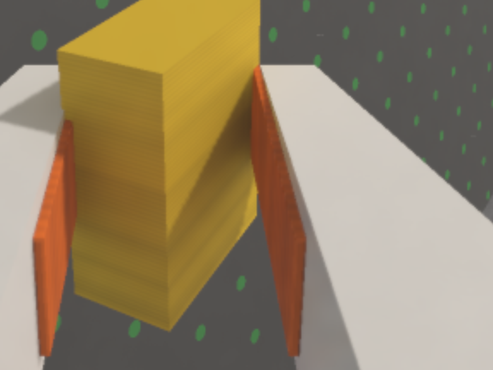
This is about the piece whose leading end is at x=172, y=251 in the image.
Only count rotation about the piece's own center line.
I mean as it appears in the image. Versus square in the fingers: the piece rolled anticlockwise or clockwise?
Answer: clockwise
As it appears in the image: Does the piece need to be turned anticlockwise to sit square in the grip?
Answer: yes
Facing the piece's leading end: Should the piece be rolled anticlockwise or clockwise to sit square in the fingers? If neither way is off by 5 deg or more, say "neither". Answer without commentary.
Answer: clockwise
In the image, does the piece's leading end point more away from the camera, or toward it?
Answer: away
